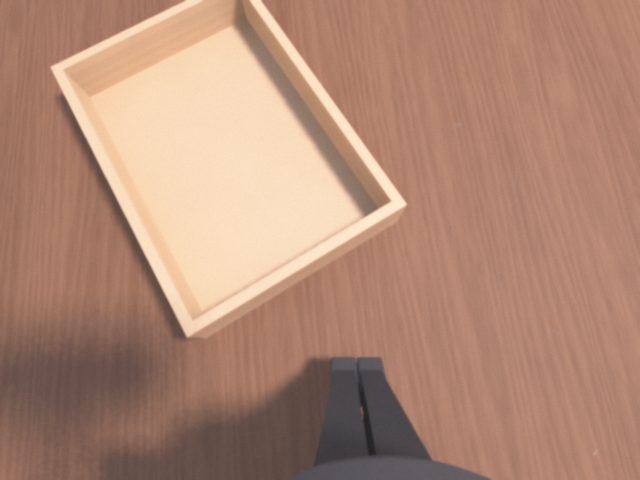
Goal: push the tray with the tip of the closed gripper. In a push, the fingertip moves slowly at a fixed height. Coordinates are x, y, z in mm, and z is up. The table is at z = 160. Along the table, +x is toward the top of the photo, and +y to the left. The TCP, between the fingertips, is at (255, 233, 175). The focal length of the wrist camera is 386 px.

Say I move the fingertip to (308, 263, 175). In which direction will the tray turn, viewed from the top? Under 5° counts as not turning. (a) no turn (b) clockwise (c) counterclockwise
a

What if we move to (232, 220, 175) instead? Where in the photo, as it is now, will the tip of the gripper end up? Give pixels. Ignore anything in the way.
(394, 437)
